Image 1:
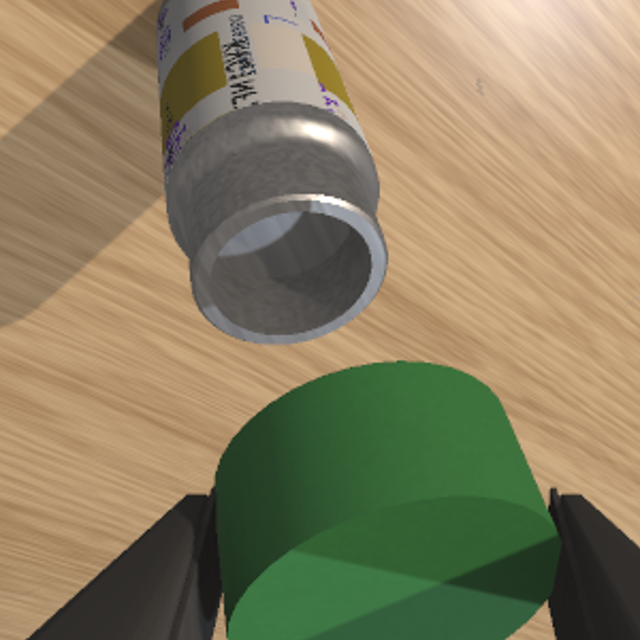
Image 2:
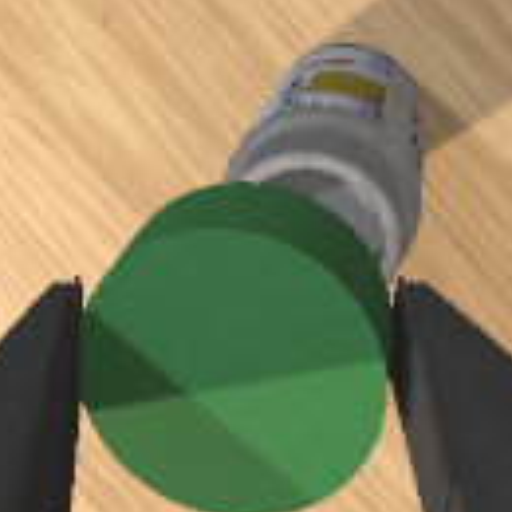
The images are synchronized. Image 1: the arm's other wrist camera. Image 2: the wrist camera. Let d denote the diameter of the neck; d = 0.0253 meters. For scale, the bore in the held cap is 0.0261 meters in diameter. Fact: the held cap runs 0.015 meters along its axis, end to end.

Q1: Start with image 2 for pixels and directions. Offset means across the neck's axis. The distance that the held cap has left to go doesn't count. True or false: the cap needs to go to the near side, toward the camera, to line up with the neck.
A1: False
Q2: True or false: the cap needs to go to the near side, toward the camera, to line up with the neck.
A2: False
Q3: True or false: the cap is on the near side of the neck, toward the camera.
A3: True
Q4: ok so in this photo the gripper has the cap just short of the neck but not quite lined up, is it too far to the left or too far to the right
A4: too far to the left
